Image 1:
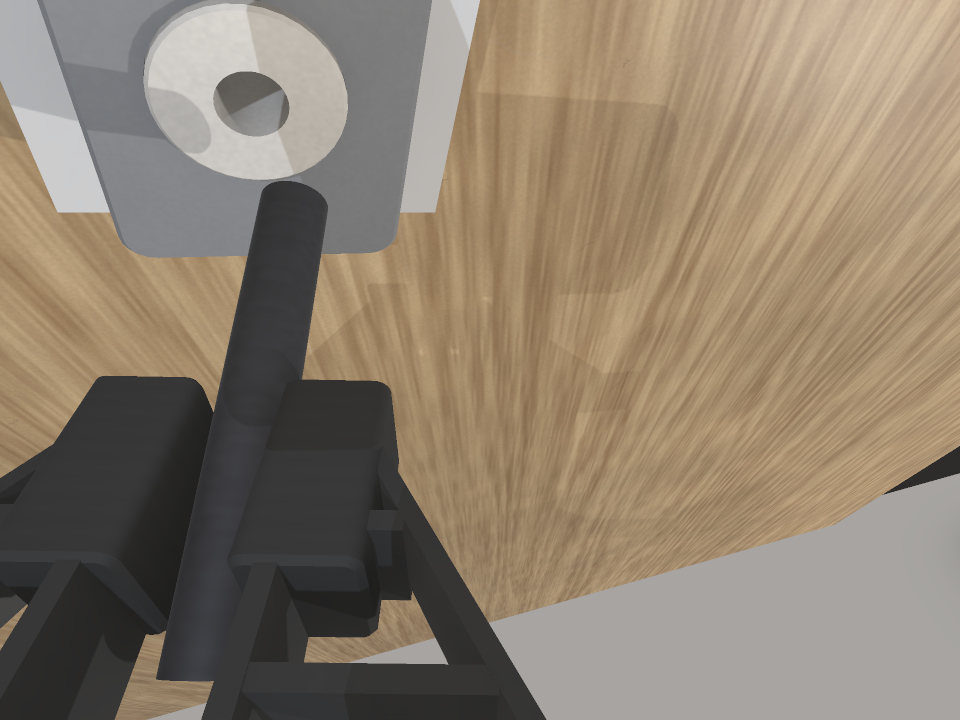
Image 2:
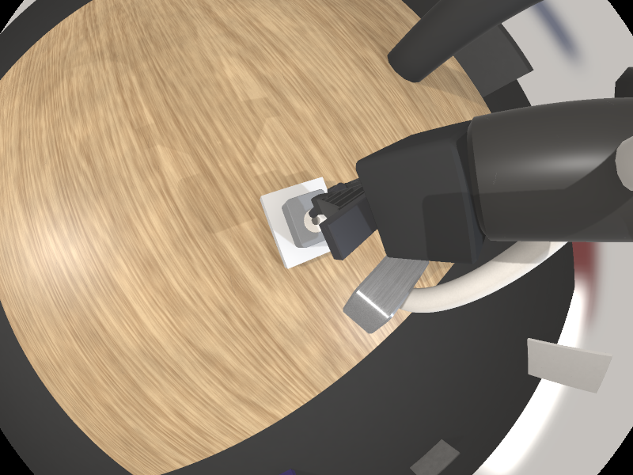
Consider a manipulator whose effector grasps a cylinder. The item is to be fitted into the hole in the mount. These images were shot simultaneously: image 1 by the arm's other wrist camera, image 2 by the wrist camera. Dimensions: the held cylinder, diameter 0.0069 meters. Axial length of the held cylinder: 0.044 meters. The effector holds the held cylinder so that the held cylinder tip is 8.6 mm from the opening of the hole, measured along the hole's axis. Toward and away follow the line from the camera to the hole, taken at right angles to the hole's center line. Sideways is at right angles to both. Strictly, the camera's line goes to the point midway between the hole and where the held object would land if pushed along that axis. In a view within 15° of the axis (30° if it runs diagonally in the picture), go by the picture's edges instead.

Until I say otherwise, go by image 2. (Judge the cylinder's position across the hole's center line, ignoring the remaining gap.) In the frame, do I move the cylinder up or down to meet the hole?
down
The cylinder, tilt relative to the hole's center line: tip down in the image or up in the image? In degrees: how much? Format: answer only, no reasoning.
10° down
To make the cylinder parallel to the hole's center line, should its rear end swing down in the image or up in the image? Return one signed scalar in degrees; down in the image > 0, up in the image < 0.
10
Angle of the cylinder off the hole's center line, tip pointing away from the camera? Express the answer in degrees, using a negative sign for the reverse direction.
-14
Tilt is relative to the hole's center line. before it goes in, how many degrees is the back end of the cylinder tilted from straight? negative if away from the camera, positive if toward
-14°
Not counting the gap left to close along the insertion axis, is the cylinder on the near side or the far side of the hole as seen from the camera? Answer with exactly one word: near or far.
near
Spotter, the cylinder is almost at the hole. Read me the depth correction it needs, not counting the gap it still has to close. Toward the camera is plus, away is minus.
-3 mm
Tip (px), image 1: [294, 203]
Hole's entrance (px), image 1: [252, 105]
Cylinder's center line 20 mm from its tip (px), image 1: [263, 376]
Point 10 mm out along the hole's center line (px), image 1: [257, 167]
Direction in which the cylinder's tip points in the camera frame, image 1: [0.01, -0.90, 0.43]
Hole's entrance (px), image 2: [315, 220]
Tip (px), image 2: [312, 213]
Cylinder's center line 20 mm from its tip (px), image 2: [324, 203]
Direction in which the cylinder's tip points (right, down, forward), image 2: [-0.42, 0.31, 0.85]
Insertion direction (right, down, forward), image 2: [-0.30, 0.06, 0.95]
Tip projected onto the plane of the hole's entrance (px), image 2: [309, 215]
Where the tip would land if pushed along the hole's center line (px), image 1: [288, 152]
